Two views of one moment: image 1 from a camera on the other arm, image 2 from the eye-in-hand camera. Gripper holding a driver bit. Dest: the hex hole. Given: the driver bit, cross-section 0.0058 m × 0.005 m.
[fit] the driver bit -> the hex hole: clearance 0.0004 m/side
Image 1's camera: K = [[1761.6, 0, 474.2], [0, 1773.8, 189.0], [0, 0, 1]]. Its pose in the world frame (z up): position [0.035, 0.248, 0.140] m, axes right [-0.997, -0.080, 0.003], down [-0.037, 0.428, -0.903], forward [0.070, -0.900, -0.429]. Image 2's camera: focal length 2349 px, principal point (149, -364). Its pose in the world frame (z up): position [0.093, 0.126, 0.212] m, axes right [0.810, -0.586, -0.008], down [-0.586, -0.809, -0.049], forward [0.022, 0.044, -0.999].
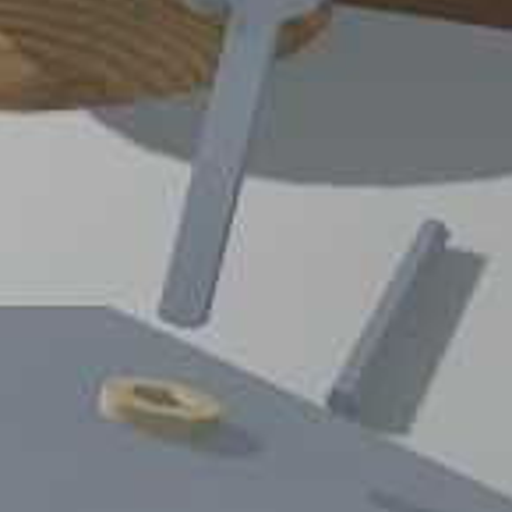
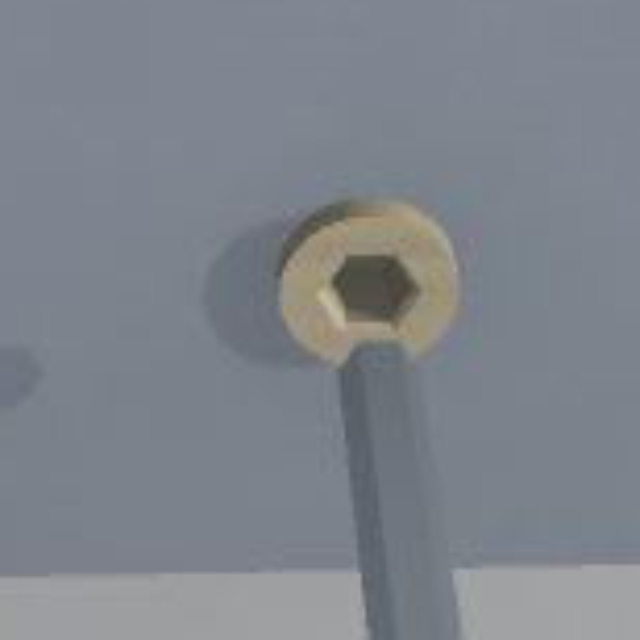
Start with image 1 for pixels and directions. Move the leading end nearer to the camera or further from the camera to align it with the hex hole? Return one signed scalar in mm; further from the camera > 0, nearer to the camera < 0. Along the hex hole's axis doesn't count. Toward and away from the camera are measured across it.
0
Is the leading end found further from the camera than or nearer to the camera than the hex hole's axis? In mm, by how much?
0 mm
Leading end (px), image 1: (181, 321)
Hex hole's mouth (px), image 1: (163, 396)
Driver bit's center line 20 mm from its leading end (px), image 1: (225, 145)
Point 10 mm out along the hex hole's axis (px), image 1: (184, 310)
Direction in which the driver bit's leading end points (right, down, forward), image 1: [-0.26, 0.96, 0.12]
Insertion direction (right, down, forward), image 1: [-0.25, 0.96, 0.11]
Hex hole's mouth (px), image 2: (369, 293)
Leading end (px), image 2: (378, 368)
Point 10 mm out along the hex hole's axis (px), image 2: (381, 382)
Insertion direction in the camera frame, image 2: [0.00, -0.35, 0.94]
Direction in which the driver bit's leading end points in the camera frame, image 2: [0.00, -0.35, 0.94]
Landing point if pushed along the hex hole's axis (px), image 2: (367, 291)
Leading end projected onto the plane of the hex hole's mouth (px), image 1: (163, 397)
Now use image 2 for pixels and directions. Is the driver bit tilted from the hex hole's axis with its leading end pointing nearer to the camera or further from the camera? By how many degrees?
0.0°
